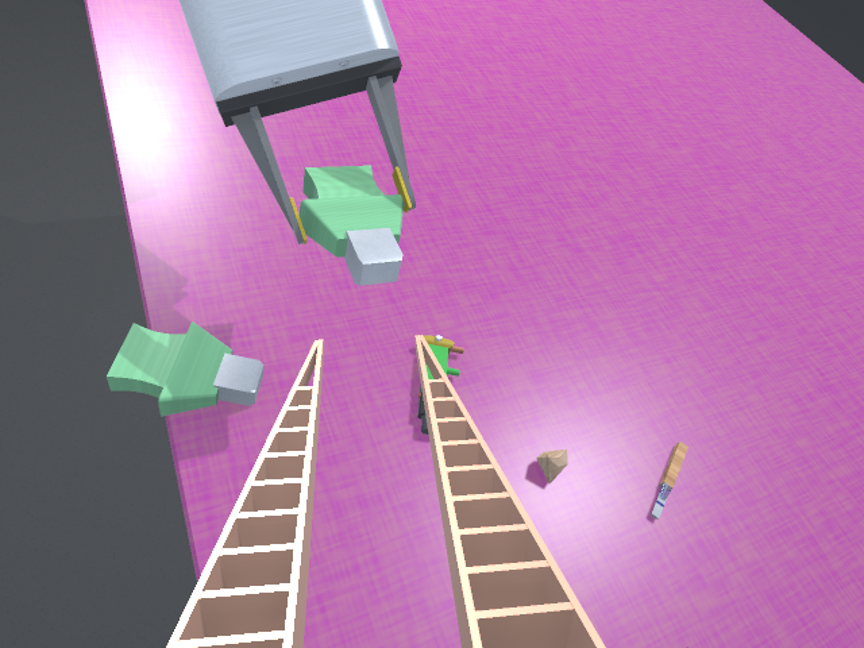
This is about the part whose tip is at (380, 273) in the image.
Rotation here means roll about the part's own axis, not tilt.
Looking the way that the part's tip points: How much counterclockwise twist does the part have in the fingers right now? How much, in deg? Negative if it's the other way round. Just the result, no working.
+16

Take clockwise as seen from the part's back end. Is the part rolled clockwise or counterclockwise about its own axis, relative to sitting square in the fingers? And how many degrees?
16° counterclockwise

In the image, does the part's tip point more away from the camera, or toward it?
toward

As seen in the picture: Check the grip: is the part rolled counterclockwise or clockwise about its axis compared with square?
clockwise
